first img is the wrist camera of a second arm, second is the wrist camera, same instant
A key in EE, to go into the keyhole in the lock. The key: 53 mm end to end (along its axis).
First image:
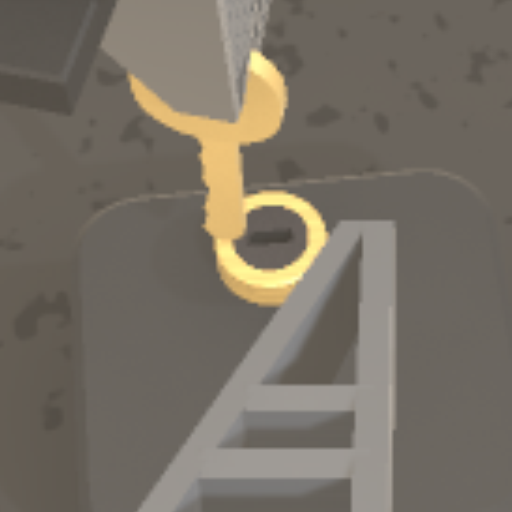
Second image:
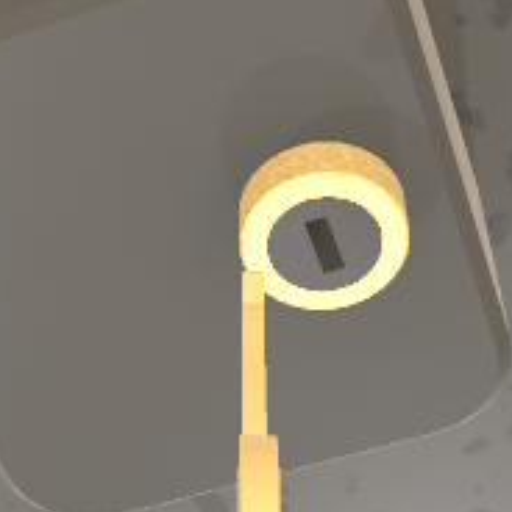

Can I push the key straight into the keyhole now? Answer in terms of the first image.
Not yet. Roll the key 20° anticlockwise, as seen from its rear end. Move the key 7.5 mm to the right and 6.4 mm further from the camera. Then slide it straight in.
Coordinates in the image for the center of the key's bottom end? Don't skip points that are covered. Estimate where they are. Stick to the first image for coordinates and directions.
(224, 234)
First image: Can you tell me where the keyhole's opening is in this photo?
(270, 237)
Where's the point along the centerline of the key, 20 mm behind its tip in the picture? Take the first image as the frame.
(217, 168)
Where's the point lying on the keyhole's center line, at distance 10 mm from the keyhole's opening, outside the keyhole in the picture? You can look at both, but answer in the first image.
(268, 205)
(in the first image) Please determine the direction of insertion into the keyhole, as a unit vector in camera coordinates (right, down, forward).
[-0.02, 0.57, 0.82]
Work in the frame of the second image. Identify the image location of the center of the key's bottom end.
(252, 278)
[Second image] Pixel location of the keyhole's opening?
(324, 245)
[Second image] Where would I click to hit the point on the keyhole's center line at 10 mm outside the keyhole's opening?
(330, 299)
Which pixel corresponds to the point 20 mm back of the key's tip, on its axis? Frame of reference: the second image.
(254, 405)
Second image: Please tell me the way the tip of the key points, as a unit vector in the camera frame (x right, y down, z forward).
[0.02, -0.70, 0.72]
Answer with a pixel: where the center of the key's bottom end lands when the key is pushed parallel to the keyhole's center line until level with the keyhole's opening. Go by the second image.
(249, 209)
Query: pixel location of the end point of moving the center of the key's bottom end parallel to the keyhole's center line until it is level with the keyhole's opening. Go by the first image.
(229, 274)
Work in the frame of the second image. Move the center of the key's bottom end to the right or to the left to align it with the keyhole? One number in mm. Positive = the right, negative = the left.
8.1
